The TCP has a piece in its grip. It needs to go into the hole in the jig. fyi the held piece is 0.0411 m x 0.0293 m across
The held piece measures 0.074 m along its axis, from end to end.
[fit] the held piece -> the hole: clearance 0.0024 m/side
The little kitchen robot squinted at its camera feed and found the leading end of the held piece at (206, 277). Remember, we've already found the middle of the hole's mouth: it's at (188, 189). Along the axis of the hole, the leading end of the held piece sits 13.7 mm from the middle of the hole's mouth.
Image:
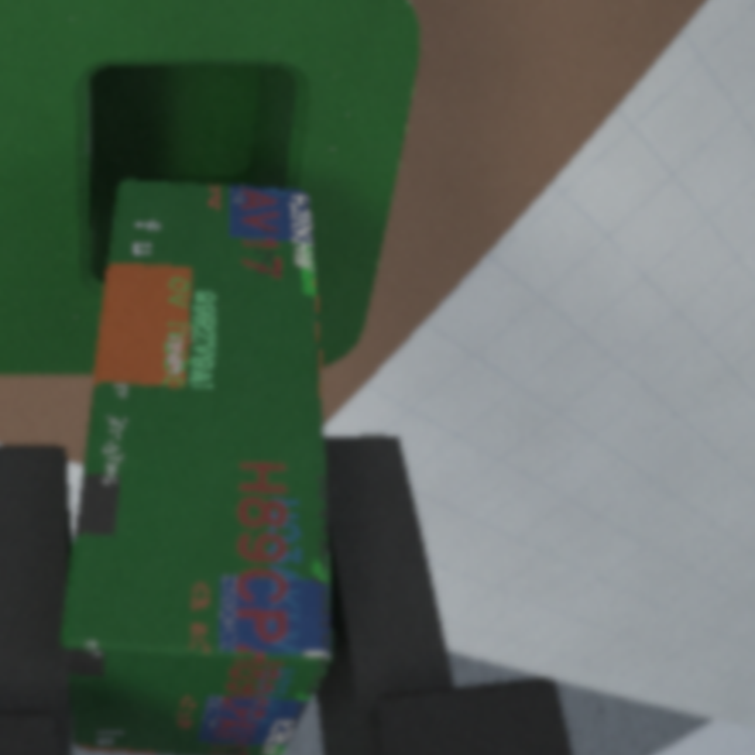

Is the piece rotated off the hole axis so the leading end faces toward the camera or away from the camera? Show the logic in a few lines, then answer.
If it were straight, the piece would be seen about 40° from end-on
It's seen about 46° from end-on
Its rear end leans 46 - 40 = 6° away from the camera, so its leading end points toward the camera
Final answer: Toward
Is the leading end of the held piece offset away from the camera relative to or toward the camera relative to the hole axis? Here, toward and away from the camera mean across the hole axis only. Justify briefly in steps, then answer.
Leading end at (206, 277), hole at (188, 189)
Gap along the axis ≈ 13.7 mm
Pushed straight in, it lands at (200, 227)
Its miss has a component of 38.8 px away from the camera
Scale that way ≈ 4.64 px/mm
Offset = 38.8 / 4.64 = 8.4 mm
Final answer: Away
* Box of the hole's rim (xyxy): [86, 71, 301, 292]
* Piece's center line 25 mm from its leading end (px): (202, 398)
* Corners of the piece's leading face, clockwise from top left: (121, 180), (307, 192), (277, 359), (121, 349)
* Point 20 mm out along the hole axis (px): (197, 263)
